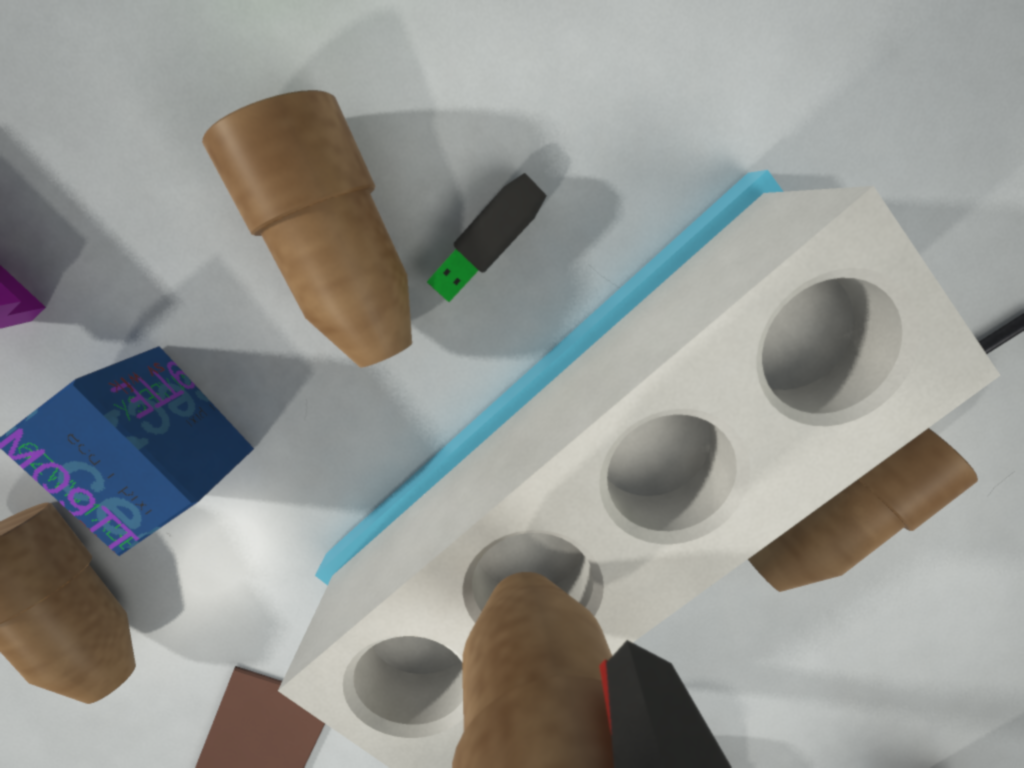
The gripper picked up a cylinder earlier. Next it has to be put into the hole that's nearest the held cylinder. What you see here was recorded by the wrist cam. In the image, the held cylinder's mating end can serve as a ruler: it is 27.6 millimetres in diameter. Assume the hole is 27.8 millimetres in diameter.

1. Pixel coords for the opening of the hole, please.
[533, 591]

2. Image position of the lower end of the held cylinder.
[523, 602]

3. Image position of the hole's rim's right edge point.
[594, 587]

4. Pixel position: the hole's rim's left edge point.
[471, 595]

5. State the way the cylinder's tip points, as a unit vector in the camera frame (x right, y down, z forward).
[-0.12, -0.23, 0.97]

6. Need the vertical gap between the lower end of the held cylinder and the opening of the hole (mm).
3 mm

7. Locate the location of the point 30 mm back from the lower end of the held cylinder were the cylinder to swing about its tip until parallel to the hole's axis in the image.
[529, 727]

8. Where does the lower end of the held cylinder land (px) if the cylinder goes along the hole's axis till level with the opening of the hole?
[523, 594]

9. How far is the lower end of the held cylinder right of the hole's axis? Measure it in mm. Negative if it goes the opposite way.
-2

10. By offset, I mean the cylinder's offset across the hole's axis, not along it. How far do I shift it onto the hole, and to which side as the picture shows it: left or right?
2 mm to the right

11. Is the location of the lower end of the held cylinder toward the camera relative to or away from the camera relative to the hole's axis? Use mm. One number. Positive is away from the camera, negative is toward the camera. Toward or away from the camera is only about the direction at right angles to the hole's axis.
1

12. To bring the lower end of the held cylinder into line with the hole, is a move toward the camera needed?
yes

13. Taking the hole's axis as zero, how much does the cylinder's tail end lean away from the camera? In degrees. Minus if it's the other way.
-4

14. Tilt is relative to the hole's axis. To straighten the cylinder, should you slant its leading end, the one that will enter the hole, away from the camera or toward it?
toward

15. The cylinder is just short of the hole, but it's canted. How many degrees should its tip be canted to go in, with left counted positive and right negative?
-6°
